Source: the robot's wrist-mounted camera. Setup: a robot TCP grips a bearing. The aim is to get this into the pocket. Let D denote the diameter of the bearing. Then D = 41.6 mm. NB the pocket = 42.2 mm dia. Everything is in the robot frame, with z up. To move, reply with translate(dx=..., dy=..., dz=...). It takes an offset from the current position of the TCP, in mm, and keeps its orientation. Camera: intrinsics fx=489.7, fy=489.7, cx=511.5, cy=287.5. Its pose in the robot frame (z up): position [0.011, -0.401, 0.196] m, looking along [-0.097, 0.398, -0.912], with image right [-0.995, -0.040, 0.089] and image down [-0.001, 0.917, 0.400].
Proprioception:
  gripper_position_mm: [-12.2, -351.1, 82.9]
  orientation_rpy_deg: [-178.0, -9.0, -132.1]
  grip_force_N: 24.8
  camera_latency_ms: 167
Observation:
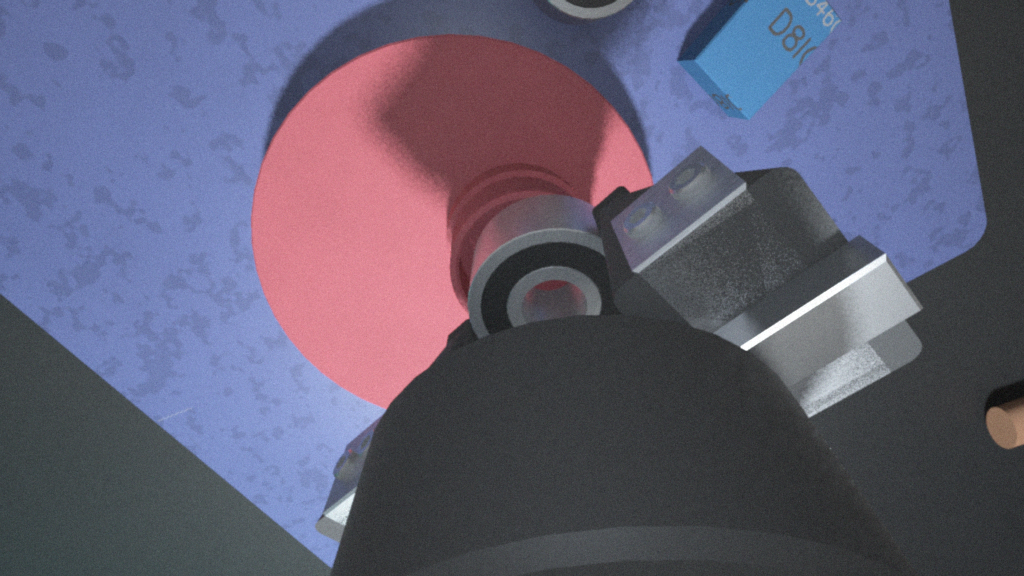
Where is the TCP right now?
[-12.2, -351.1, 82.9]

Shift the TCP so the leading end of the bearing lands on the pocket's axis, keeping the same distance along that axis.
translate(dx=3.7, dy=5.6, dz=0.0)
